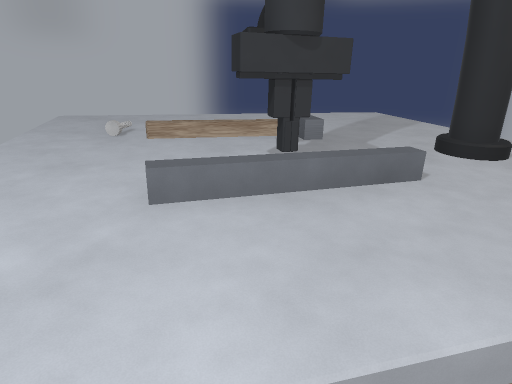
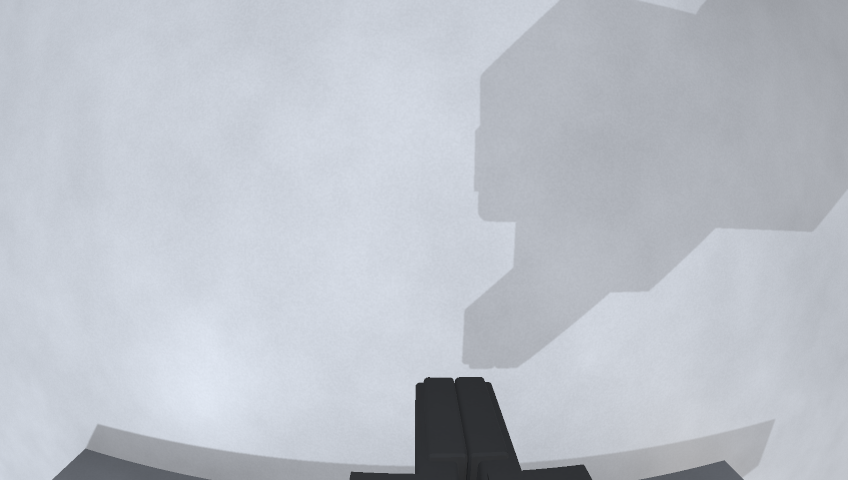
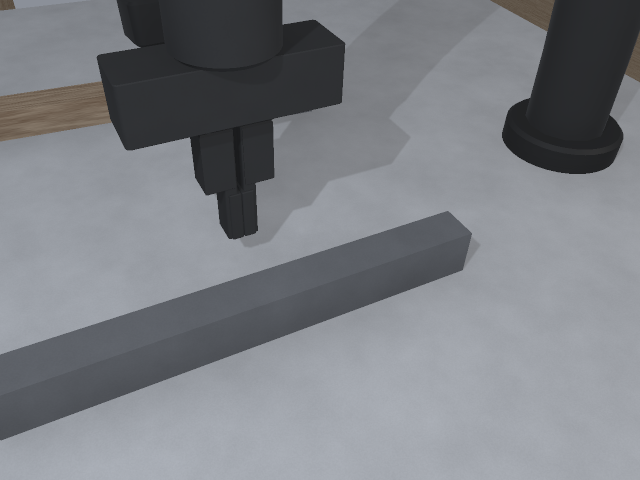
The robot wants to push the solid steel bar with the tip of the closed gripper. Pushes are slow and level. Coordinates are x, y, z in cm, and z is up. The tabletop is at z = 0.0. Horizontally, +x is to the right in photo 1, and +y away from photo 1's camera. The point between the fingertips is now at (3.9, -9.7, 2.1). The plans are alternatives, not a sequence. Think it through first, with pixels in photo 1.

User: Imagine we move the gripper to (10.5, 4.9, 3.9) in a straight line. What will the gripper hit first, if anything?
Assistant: Path of the gripper's tip: (286, 149) to (323, 116)
Height above the table: 2.1 cm to 3.9 cm
Nothing is in the way.
Answer: Nothing

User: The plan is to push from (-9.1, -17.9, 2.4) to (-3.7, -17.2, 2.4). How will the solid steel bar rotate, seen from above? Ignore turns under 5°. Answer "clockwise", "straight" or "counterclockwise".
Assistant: Center of mass: (297, 171)
Path: (144, 164) to (207, 163)
Looking along the push, its line passes 0.1 cm right of the center of mass.
That leaves almost no lever to turn it.
Answer: straight

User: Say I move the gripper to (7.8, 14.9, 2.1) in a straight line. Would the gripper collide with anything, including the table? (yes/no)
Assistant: Path of the gripper's tip: (286, 149) to (296, 119)
Height above the table: 2.1 cm to 2.1 cm
After 18.4 cm, a finger hits the hammer at (302, 118).
Answer: yes

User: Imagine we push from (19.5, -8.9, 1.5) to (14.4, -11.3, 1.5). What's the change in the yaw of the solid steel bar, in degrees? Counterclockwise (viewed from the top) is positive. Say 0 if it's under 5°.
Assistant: Center of mass: (297, 171)
Path: (425, 156) to (387, 160)
The line of the push goes through the center of mass.
That leaves almost no lever to turn it.
Answer: 0

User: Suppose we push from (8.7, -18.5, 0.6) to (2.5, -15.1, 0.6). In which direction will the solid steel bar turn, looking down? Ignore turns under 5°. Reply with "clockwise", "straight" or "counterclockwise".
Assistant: Center of mass: (297, 171)
Path: (350, 190) to (276, 177)
Looking along the push, its line passes 0.1 cm left of the center of mass.
That leaves almost no lever to turn it.
Answer: straight

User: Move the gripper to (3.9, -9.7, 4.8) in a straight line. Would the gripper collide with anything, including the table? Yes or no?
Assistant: Path of the gripper's tip: (286, 149) to (288, 124)
Height above the table: 2.1 cm to 4.8 cm
Nothing is in the way.
Answer: No
